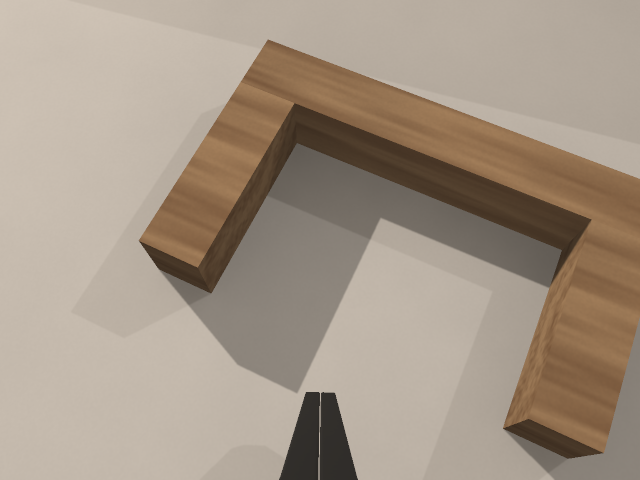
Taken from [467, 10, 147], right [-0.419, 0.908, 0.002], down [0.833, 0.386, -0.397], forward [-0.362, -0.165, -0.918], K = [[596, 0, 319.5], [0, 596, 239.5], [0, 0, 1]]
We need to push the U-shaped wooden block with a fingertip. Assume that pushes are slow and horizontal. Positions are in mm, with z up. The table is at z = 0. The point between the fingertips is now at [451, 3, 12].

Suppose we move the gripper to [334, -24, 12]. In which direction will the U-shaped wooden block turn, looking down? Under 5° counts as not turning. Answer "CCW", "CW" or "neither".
CW

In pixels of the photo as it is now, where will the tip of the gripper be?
[402, 5]

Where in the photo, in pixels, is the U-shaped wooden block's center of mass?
[419, 201]

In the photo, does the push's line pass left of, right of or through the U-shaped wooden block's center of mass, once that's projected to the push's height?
Left of it

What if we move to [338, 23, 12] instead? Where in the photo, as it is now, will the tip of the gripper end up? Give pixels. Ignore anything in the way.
[550, 67]

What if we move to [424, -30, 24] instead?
[240, 231]

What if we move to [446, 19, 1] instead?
[391, 429]
